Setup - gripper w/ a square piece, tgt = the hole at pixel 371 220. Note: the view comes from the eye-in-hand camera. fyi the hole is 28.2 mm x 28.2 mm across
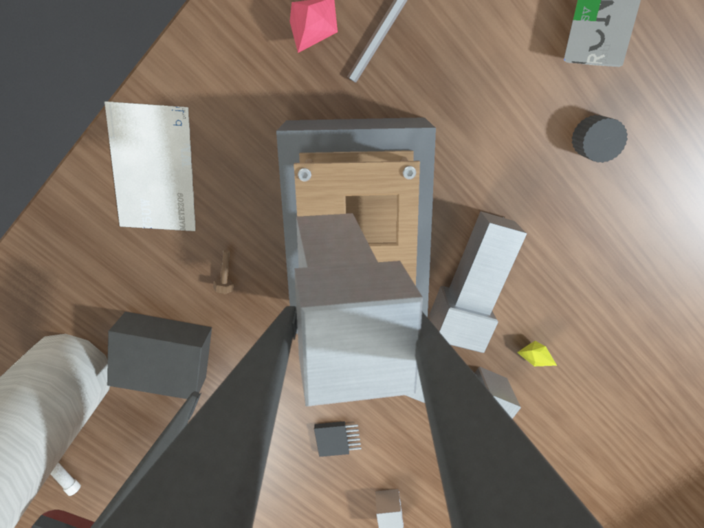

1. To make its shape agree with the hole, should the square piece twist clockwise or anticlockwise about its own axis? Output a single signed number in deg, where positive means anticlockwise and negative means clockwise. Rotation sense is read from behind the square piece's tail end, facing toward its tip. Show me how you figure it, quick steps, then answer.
Across its tip, its midline runs from (297, 242) to (352, 239)
Matched to the hole, that would run from (297, 243) to (352, 238)
So it's rolled about 1° clockwise
=> 1

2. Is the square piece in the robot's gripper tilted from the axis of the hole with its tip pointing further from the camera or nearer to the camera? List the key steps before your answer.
If it were straight, the square piece would be seen about 21° from end-on
It's seen about 24° from end-on
Its tail end leans 24 - 21 = 3° further from the camera, so its tip points nearer to the camera
=> nearer

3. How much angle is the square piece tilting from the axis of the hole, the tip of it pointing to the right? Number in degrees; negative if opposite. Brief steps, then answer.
Tip at (325, 240)
50 mm back along its center line: (341, 290)
If it were straight, that would be at (318, 287)
The difference has a component of 22.8 px to the right
At about 2.62 px/mm, that's 22.8 / 2.62 = 8.7 mm
Its tail end leans asin(8.7 / 50) = 10° that way, so its tip points to the left
=> -10

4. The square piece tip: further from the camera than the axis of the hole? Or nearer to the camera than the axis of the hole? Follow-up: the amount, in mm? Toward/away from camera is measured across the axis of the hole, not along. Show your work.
Tip at (325, 240), hole at (371, 220)
Gap along the axis ≈ 42.0 mm
Pushed straight in, it lands at (329, 214)
Its miss has a component of 6.0 px nearer to the camera
Scale that way ≈ 1.73 px/mm
Offset = 6.0 / 1.73 = 3.5 mm
=> nearer, 3.5 mm
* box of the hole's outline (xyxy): [345, 195, 397, 244]
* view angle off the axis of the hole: 18 degrees
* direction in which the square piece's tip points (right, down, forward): [-0.17, -0.42, 0.89]
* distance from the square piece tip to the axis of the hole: 23.7 mm
